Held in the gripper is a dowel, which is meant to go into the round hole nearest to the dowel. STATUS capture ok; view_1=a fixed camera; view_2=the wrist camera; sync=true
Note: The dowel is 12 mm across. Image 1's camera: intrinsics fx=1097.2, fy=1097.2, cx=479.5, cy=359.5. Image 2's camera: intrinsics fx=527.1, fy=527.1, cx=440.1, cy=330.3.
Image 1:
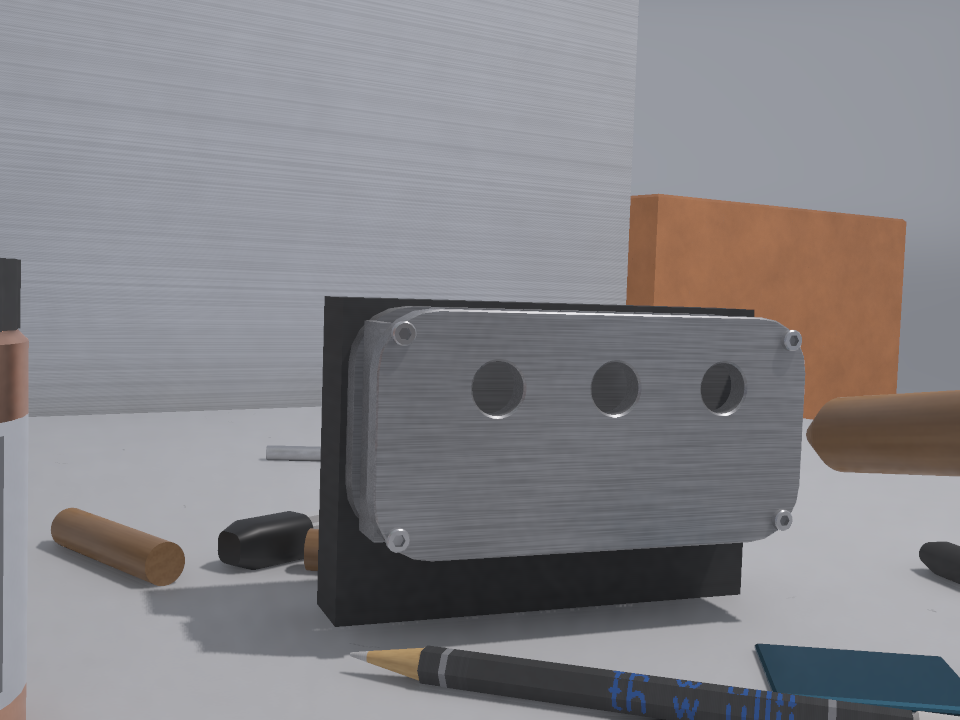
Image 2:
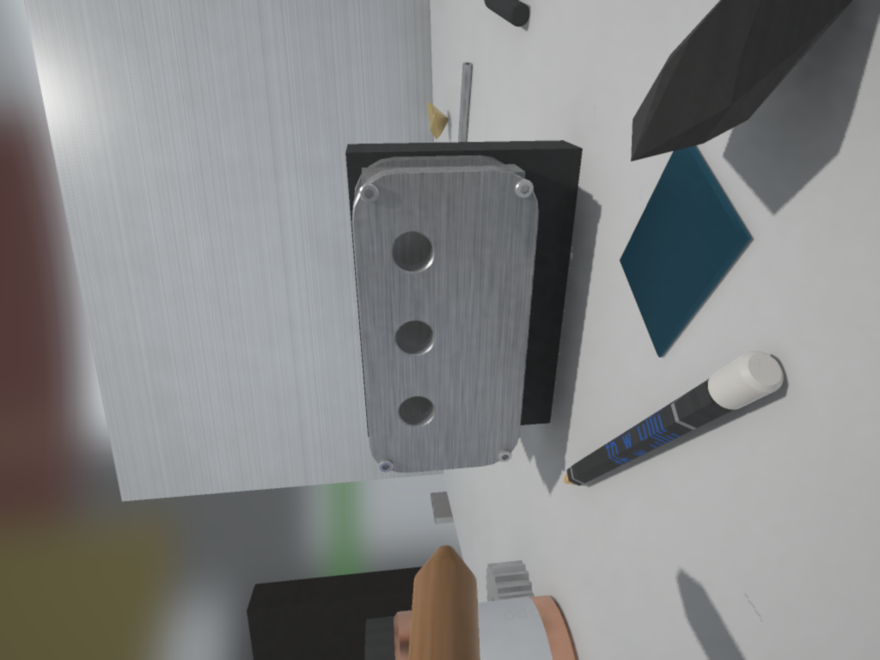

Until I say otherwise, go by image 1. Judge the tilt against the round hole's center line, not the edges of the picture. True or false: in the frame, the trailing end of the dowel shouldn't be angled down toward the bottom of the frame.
False
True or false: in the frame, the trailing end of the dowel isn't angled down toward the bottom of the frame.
True
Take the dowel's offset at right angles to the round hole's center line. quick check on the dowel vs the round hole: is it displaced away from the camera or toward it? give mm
toward the camera, 5.8 mm
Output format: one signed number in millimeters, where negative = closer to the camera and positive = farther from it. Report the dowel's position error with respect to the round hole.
-5.8
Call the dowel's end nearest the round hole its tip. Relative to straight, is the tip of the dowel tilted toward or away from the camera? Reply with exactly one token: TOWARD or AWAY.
AWAY
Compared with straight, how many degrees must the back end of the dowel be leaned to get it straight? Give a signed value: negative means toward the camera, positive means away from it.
+2°
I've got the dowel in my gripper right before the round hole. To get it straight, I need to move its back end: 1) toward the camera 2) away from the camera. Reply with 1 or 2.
2
